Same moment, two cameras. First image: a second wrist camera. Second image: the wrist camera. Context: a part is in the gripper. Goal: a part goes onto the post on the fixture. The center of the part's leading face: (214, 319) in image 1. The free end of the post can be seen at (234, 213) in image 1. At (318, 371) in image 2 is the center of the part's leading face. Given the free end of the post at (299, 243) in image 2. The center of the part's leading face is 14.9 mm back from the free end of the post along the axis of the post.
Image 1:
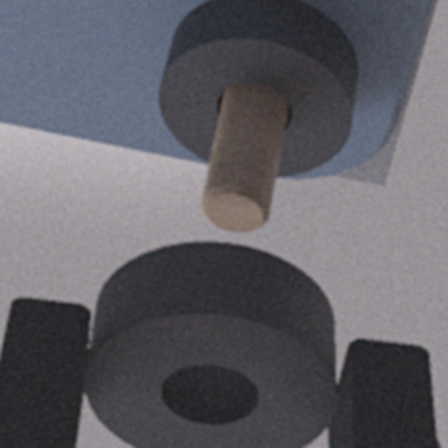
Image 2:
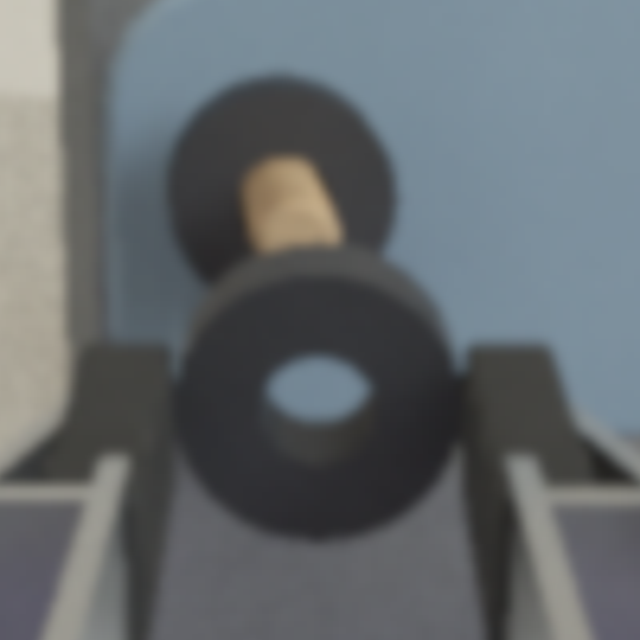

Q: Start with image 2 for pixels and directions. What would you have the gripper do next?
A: Tilt the part's rear end 6.9 degrees right, pivoting on its leading end. Shift the part 0.002 m right and 0.005 m towards the camera. Then push it straight on.
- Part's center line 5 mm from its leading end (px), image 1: (211, 372)
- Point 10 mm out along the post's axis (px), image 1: (216, 305)
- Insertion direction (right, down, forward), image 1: [0.19, -0.63, 0.75]
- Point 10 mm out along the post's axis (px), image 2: (312, 280)
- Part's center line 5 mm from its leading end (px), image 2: (318, 399)
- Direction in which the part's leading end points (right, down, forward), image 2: [0.00, -0.29, 0.96]
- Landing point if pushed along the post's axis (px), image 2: (297, 307)
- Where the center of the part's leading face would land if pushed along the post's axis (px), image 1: (242, 177)
